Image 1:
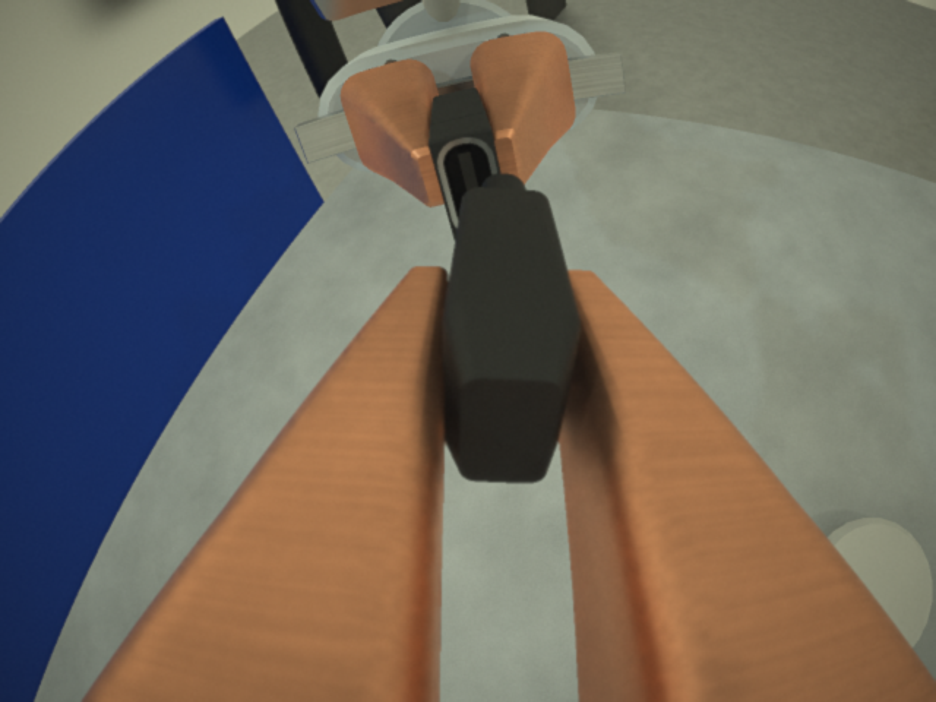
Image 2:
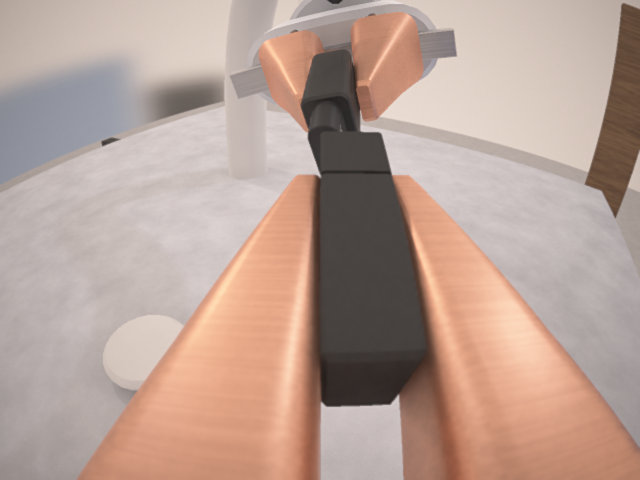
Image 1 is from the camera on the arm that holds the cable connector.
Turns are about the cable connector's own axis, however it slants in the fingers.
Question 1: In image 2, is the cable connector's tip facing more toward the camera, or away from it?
toward
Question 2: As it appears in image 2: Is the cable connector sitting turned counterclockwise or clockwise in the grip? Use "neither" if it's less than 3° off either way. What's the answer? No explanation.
neither
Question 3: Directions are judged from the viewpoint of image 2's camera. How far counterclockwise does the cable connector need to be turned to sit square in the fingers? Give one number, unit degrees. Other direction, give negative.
0.1
